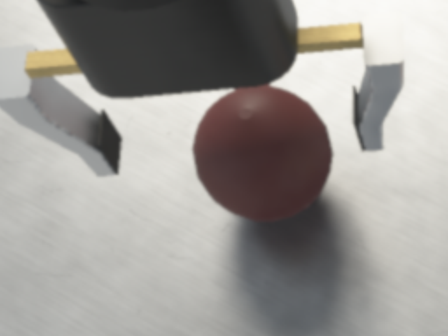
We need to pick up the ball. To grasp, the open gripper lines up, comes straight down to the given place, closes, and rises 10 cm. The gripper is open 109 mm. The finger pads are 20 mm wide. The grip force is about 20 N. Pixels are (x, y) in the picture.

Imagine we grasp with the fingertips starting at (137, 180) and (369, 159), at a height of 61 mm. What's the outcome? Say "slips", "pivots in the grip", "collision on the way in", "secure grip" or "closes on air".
slips
